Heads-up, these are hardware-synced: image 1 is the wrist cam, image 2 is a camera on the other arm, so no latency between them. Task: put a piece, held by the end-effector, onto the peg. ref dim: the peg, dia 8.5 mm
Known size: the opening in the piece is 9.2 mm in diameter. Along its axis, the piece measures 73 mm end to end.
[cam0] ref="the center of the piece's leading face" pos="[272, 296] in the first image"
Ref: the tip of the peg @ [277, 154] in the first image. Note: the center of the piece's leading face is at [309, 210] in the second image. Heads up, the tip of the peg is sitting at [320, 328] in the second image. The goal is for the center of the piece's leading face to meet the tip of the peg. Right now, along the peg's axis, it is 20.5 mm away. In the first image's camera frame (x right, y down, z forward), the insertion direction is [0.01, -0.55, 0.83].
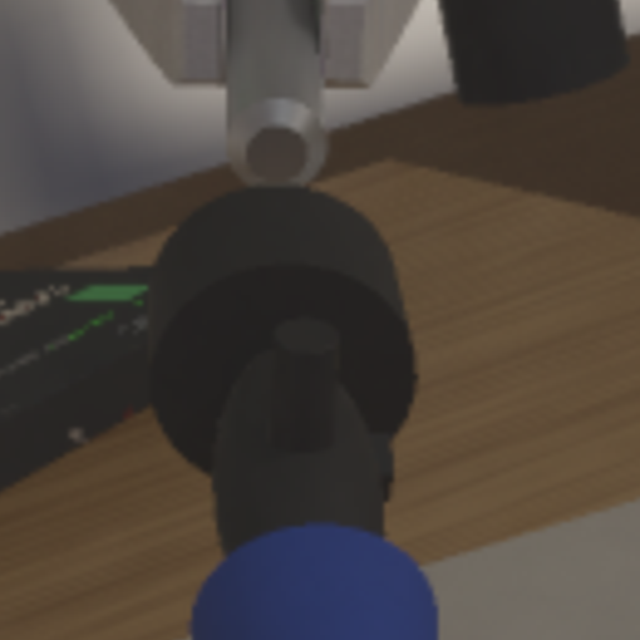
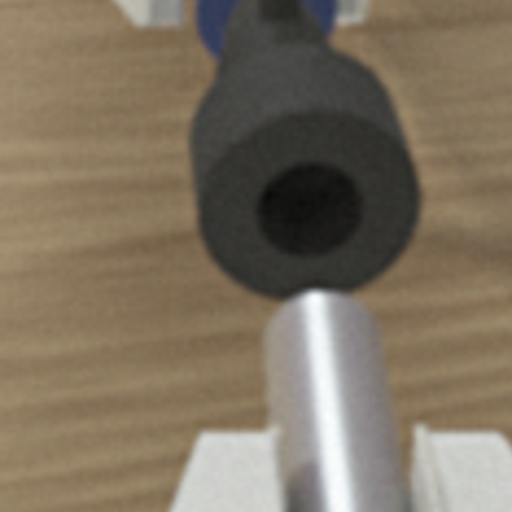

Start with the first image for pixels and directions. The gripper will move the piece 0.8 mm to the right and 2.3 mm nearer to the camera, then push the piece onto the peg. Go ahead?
Not yet. Tilt the piece's rear end 2° to the left, pivoting on its leading end. Then make that move, and push it straight on.
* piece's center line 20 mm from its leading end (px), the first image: [290, 440]
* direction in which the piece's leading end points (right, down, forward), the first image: [-0.03, -0.57, 0.82]
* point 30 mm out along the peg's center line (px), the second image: [296, 130]
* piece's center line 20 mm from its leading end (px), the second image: [286, 101]
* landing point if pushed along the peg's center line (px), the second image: [328, 354]
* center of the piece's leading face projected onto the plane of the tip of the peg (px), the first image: [268, 180]
